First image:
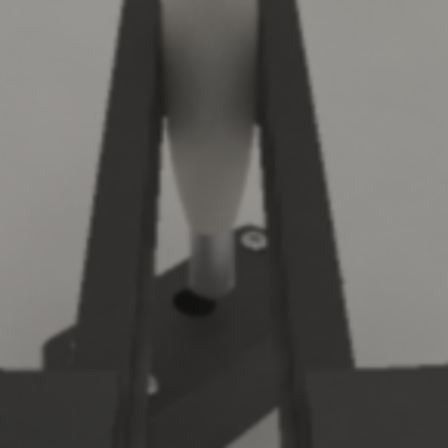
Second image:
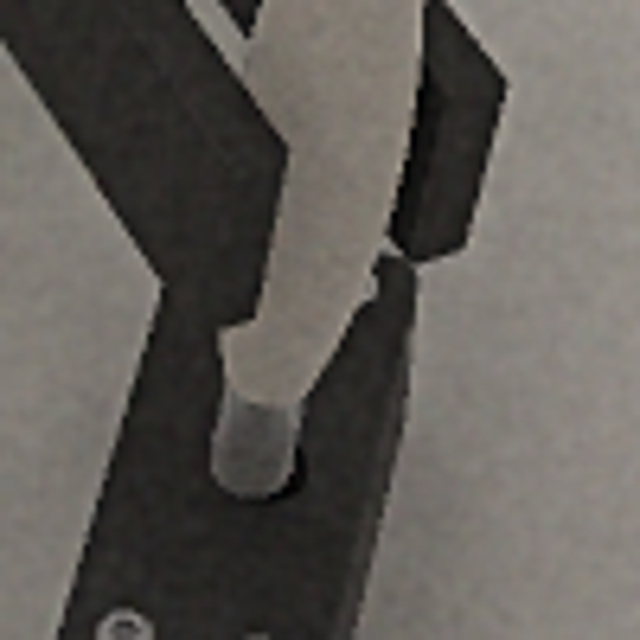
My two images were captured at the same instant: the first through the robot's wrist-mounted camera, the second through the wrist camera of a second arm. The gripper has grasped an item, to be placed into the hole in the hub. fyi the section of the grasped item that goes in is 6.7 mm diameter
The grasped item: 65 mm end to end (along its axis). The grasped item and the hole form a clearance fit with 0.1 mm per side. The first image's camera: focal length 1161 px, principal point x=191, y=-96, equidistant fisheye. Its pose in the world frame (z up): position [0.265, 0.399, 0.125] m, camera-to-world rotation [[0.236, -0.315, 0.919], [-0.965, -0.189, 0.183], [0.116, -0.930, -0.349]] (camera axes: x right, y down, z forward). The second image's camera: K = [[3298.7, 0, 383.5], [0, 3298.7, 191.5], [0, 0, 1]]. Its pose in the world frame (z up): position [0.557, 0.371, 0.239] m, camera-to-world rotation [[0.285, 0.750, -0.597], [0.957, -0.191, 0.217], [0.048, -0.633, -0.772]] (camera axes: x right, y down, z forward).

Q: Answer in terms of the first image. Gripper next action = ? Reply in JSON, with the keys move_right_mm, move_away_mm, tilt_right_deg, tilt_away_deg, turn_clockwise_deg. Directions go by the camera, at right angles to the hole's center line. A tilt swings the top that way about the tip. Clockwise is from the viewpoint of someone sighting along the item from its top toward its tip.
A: {"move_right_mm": -2.2, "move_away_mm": -1.1, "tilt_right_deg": 7, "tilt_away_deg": 1, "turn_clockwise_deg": 0}
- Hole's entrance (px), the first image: x=194, y=302
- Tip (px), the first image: x=211, y=284
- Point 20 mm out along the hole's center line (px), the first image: x=210, y=199
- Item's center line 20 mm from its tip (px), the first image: x=210, y=179
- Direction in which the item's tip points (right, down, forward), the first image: [0.01, 0.93, 0.36]
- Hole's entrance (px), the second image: x=267, y=469
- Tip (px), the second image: x=249, y=467
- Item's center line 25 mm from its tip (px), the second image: x=290, y=269
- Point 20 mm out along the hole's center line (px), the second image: x=273, y=328
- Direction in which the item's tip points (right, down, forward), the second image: [-0.16, 0.68, 0.72]
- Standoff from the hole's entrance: 3.2 mm
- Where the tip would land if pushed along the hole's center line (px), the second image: x=249, y=488
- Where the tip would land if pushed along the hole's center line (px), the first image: x=209, y=300
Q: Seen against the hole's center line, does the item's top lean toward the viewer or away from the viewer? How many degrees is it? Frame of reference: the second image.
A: 4.1 degrees away
